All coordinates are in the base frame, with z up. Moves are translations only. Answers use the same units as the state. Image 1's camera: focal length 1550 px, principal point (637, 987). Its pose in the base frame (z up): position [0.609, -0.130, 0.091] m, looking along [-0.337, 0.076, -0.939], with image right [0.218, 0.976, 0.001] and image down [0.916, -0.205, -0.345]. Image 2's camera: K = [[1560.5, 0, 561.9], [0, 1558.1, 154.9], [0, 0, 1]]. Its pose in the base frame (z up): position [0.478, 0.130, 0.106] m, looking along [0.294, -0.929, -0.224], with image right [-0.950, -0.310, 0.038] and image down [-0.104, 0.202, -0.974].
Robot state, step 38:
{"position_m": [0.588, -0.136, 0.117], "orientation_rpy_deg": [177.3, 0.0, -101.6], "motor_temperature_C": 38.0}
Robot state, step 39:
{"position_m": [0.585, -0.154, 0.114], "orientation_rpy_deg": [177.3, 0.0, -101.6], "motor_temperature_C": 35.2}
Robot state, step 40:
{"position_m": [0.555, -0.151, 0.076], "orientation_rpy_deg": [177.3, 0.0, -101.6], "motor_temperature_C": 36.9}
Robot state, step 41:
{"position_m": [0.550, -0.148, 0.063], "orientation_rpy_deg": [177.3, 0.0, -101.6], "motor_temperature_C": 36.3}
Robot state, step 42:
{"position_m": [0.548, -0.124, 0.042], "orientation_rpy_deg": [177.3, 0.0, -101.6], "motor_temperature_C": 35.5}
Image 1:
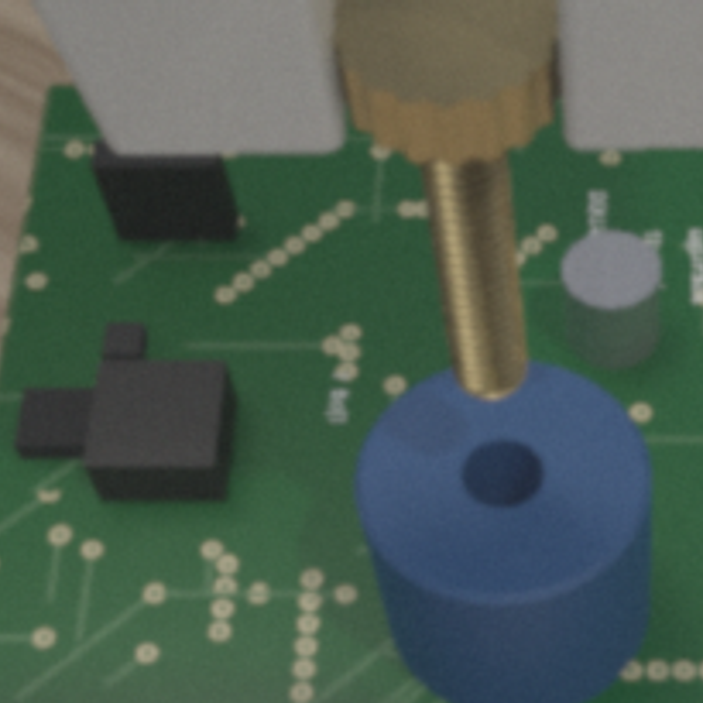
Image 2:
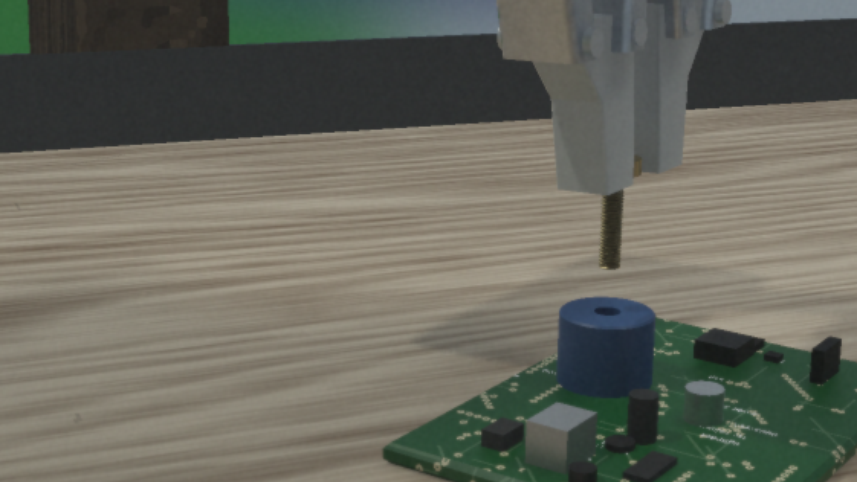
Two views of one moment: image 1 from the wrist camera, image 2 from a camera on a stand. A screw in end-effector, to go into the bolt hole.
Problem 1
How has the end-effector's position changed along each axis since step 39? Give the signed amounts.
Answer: [-0.037, 0.030, -0.072]
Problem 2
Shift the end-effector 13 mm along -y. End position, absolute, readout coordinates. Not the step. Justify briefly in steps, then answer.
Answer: Now at [0.548, -0.124, 0.042]
Move by [0.000, -0.013, 0.000]
x: 0.548 + 0.000 = 0.548
y: -0.124 - 0.013 = -0.137
z: 0.042 + 0.000 = 0.042
Answer: [0.548, -0.137, 0.042]
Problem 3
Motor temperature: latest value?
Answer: 35.5 C
